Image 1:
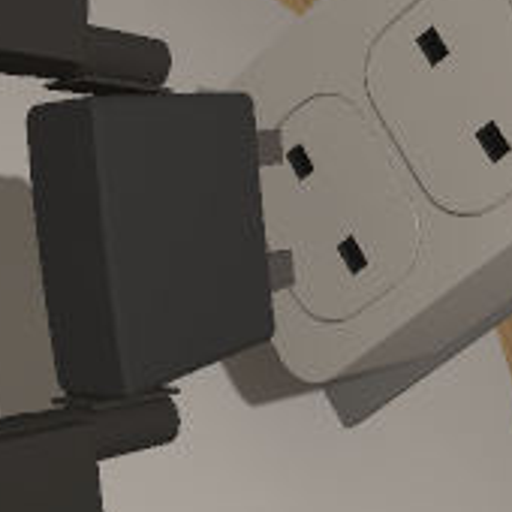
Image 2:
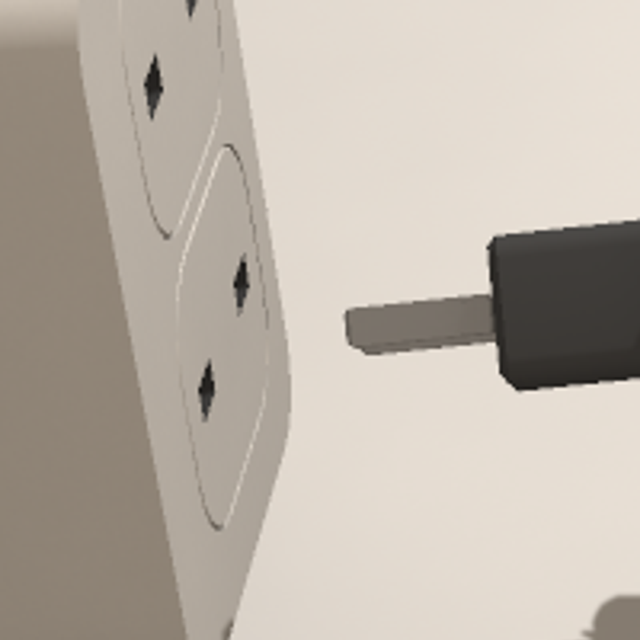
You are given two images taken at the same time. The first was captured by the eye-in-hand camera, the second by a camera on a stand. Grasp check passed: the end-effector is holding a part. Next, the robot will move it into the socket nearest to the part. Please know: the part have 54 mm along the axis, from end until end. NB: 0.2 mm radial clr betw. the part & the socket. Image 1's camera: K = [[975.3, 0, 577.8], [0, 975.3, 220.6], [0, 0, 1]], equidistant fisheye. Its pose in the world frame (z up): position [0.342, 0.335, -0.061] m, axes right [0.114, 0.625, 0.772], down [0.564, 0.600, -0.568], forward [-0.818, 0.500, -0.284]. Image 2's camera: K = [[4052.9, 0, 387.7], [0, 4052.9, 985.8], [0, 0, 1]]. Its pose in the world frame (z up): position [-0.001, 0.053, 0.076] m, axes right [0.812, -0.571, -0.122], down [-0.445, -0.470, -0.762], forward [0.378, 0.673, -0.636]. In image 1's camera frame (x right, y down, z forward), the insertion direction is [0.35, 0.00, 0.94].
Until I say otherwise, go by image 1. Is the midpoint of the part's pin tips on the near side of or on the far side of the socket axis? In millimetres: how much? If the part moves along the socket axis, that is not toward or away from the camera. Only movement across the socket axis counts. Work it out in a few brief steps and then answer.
Image 1: leading end at (279, 207), socket at (325, 207)
Image 2: leading end at (353, 333), socket at (224, 336)
Let g be the gap along the axis, d the offset away from image 1's camera, and s the offset downward in image 1
s ≈ 0.1 mm
In image 1 it looks 8.4 mm out along the axis: 0.57 g + 0.82 d = 8.4
In image 2 it looks 14.0 mm out along the axis: 0.97 g - 0.02 d + 0.22 s = 14.0
Solving: g = 14.4 mm, d = 0.2 mm
Answer: 0.2 mm to the far side
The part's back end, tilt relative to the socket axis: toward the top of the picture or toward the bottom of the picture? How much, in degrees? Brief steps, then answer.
Leading end at (279, 207)
50 mm back along its center line: (90, 248)
If it were straight, that would be at (69, 202)
The difference has a component of 45.4 px toward the bottom of the picture
At about 7.21 px/mm, that's 45.4 / 7.21 = 6.3 mm
Its back end leans asin(6.3 / 50) = 7° that way, so its leading end points toward the top of the picture
Answer: 7° down
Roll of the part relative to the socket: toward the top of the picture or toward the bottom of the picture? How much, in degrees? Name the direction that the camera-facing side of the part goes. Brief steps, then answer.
Across its leading end, its midline runs from (273, 129) to (287, 284)
Matched to the socket, that would run from (239, 144) to (322, 271)
So it's rolled about 33° toward the bottom of the picture
Answer: 33° down
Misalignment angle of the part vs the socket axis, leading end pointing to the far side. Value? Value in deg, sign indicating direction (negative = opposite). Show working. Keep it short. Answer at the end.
Leading end at (279, 207)
50 mm back along its center line: (90, 248)
If it were straight, that would be at (69, 202)
The difference has a component of 19.3 px to the near side
At about 4.48 px/mm, that's 19.3 / 4.48 = 4.3 mm
Its back end leans asin(4.3 / 50) = 5° that way, so its leading end points to the far side
Answer: 5
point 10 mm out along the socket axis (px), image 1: (294, 207)
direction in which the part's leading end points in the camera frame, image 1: [0.26, -0.13, 0.96]
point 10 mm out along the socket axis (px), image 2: (314, 333)
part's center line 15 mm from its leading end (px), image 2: (491, 318)
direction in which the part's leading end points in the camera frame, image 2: [-0.99, 0.10, 0.07]
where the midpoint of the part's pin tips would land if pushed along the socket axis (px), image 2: (224, 337)
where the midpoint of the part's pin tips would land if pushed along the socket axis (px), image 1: (325, 208)
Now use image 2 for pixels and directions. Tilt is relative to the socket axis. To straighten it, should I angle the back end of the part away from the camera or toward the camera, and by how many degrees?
Toward the camera, 8 degrees
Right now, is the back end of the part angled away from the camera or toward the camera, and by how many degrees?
Away from the camera, 8 degrees
